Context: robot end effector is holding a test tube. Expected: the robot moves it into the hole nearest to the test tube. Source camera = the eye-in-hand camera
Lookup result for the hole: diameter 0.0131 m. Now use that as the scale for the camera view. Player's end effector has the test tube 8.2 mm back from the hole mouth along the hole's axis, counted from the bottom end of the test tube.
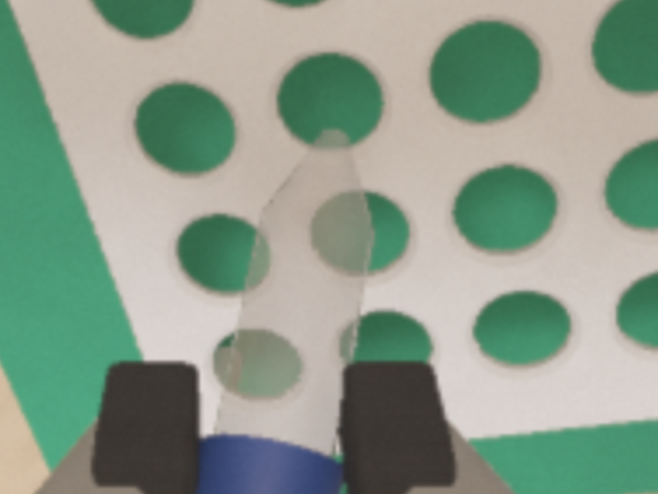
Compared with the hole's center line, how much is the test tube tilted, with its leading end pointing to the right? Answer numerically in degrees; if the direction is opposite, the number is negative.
3

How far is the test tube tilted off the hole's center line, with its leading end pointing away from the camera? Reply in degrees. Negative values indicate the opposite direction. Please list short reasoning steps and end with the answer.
If it were straight, the test tube would be seen about 25° from end-on
It's seen about 60° from end-on
Its tail end leans 60 - 25 = 35° further from the camera, so its leading end points nearer to the camera
=> -35

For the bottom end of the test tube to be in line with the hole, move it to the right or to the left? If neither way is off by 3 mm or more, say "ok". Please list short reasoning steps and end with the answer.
Leading end at [334, 137], hole at [329, 107]
Gap along the axis ≈ 8.2 mm
Pushed straight in, it lands at [338, 108]
Its miss has a component of 9.0 px to the right
Scale that way ≈ 8.3 px/mm
Offset = 9.0 / 8.3 = 1.1 mm
=> ok

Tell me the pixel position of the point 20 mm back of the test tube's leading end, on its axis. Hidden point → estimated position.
[303, 297]

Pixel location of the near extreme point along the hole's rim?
[336, 56]

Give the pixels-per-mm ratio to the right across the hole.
8.3

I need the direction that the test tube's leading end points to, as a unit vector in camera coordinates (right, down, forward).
[0.20, -0.91, 0.36]

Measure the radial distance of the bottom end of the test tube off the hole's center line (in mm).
1.1
